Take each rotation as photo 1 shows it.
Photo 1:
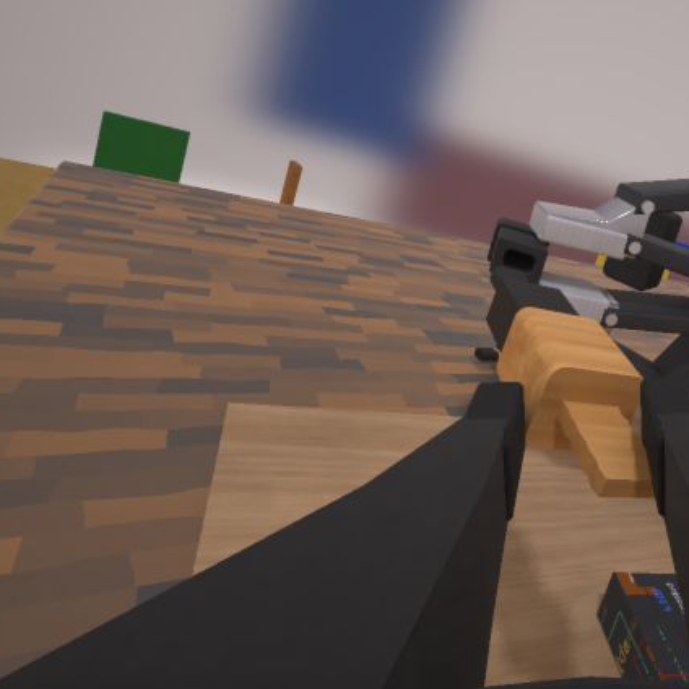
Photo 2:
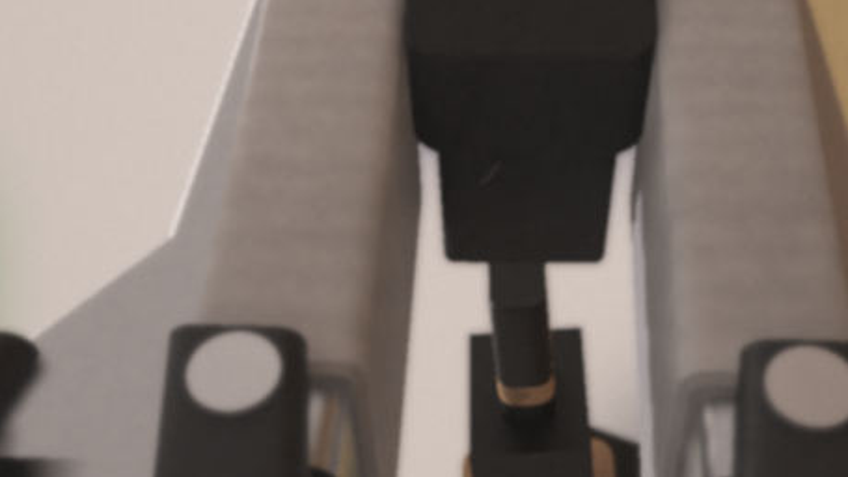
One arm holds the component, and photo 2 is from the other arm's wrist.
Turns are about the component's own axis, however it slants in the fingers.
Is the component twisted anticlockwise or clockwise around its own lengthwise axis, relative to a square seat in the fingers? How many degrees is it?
24 degrees clockwise

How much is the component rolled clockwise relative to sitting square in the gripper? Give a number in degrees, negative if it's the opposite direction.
24
